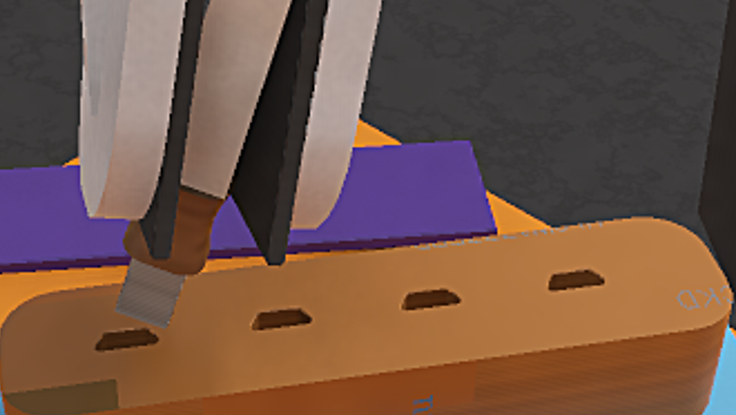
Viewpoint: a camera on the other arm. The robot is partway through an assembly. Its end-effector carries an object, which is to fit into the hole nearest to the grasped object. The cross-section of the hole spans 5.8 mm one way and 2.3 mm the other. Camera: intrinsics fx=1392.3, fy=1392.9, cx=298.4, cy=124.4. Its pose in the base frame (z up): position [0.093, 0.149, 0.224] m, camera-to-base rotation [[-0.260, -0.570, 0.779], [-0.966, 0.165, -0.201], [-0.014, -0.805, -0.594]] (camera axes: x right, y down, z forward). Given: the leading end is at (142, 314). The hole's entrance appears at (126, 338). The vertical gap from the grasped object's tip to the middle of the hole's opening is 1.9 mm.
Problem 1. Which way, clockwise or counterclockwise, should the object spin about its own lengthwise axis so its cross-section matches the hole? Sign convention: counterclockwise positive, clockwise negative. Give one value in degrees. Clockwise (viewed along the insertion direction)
20
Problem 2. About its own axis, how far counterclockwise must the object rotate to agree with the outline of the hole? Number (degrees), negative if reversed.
20
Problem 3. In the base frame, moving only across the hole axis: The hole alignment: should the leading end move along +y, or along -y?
+y
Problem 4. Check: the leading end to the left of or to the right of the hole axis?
Right
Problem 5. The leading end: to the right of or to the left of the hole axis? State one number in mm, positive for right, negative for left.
1.7
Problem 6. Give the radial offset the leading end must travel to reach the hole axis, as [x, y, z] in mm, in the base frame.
[-0.7, 1.8, 0.0]
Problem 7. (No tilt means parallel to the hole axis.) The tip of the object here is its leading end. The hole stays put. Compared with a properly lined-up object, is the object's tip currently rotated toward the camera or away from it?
The tip is rotated 6° away from the camera.
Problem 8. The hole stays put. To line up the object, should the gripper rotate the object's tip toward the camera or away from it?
Rotate the tip 6° toward the camera.
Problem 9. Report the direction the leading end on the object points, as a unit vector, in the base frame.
[0.13, 0.28, -0.95]
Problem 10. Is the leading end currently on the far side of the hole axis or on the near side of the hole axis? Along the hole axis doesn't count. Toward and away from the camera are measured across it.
Far side
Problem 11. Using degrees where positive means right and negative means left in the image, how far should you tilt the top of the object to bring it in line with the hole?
-17°
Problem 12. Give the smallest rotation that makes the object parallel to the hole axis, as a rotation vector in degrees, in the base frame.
[-17, 8, 0]
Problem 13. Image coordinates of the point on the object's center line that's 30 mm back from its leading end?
(227, 69)
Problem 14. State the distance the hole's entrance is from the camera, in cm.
13.2 cm
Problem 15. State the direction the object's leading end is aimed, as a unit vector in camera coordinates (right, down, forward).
[-0.29, 0.73, 0.61]
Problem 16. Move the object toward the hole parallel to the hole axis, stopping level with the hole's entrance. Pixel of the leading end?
(144, 329)
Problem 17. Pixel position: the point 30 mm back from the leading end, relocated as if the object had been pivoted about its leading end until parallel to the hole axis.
(112, 44)
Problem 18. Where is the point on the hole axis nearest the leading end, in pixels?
(124, 323)
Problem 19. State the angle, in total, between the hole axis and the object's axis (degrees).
18°
